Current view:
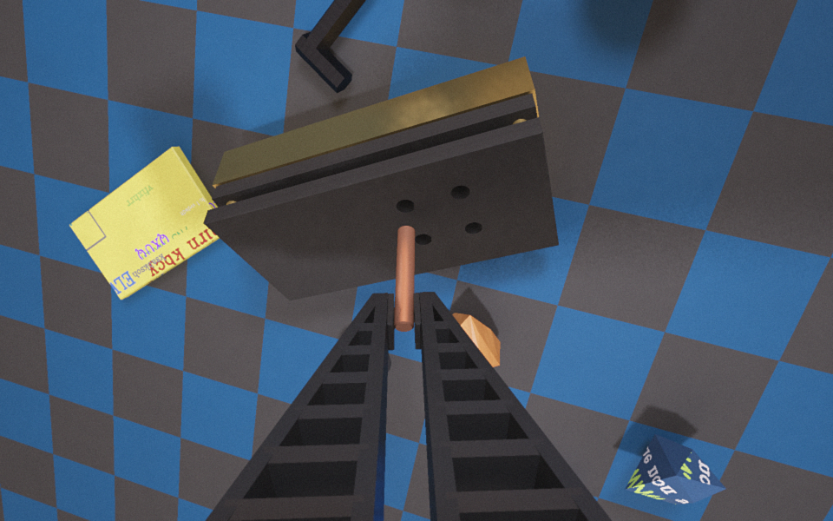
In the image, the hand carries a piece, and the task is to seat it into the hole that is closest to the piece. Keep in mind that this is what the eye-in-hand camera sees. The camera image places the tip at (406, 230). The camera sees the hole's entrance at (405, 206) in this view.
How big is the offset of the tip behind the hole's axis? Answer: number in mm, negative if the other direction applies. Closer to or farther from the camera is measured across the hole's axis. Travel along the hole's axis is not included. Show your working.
Tip at (406, 230), hole at (405, 206)
Gap along the axis ≈ 6.5 mm
Pushed straight in, it lands at (406, 215)
Its miss has a component of 9.6 px away from the viewer
Scale that way ≈ 2.0 px/mm
Offset = 9.6 / 2.0 = 4.8 mm
=> 4.8
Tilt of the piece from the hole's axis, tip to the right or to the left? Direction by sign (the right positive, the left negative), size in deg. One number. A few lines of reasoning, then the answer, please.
Tip at (406, 230)
30 mm back along its center line: (404, 307)
If it were straight, that would be at (406, 307)
The difference has a component of 2.1 px to the left
At about 3.37 px/mm, that's 2.1 / 3.37 = 0.6 mm
Its tail end leans asin(0.6 / 30) = 1° that way, so its tip points to the right
=> 1
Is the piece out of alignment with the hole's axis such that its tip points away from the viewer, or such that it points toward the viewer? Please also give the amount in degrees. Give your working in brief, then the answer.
If it were straight, the piece would be seen about 50° from end-on
It's seen about 49° from end-on
Its tail end leans 50 - 49 = 1° toward the viewer, so its tip points away from the viewer
=> 1° away
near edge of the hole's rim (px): (405, 199)
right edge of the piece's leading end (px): (413, 230)
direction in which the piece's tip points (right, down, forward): [0.01, -0.80, 0.60]
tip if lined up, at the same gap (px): (405, 220)
